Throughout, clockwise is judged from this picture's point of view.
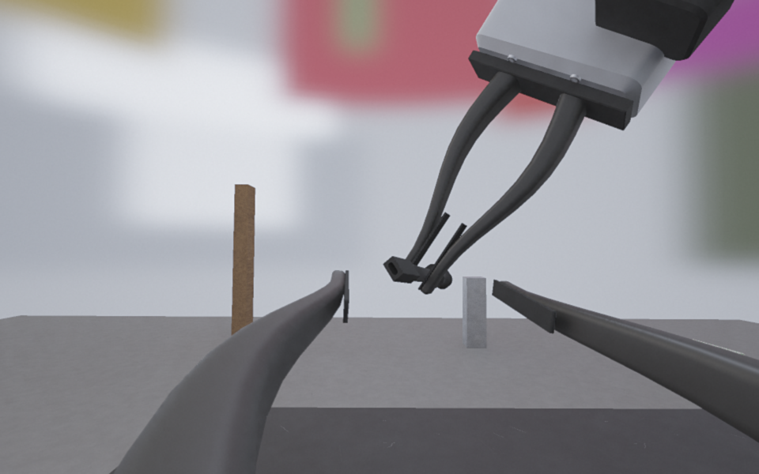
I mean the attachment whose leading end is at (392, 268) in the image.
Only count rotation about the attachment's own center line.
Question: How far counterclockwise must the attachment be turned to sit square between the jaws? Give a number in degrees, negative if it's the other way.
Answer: 18
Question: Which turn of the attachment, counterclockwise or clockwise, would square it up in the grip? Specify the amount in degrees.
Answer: counterclockwise, 18 deg
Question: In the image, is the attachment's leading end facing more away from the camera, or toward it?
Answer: toward
